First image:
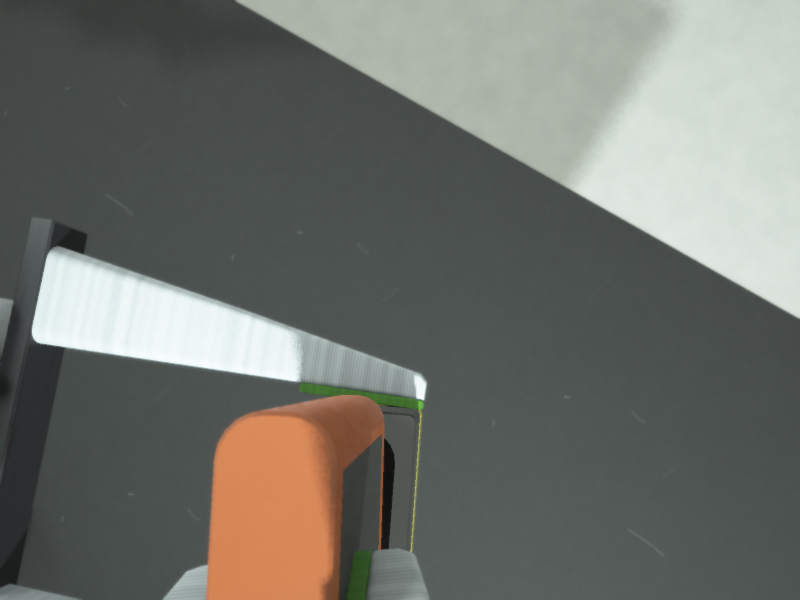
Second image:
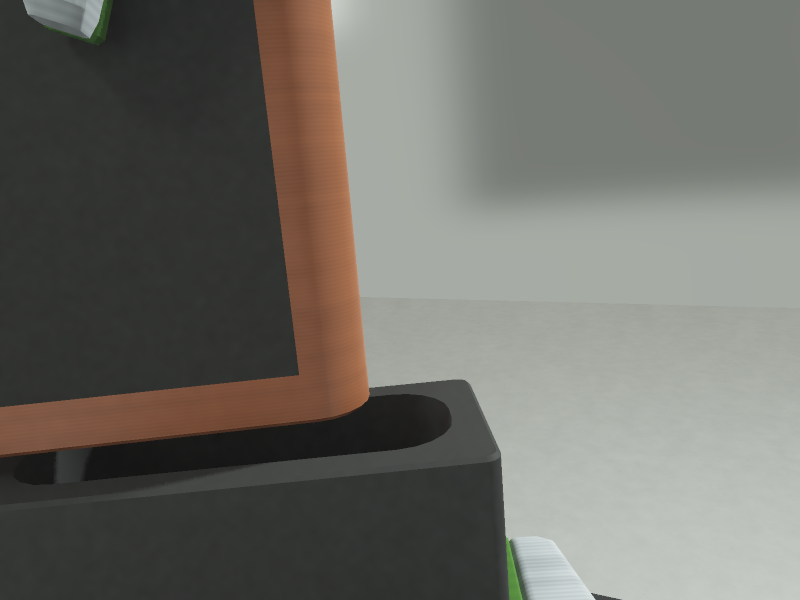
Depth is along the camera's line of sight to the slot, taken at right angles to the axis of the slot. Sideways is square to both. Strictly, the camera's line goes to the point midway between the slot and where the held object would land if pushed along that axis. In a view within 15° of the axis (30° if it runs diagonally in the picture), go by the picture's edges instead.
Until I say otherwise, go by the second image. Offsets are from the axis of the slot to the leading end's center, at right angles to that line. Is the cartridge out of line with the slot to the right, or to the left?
left
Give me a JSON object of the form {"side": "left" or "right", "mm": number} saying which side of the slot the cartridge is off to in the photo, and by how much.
{"side": "left", "mm": 7.1}
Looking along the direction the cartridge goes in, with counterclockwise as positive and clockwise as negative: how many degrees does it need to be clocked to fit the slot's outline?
-3°
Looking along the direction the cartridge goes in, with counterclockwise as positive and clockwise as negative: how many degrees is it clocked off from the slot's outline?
3°
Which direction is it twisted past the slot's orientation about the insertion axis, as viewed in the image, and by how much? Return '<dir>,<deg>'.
counterclockwise,3
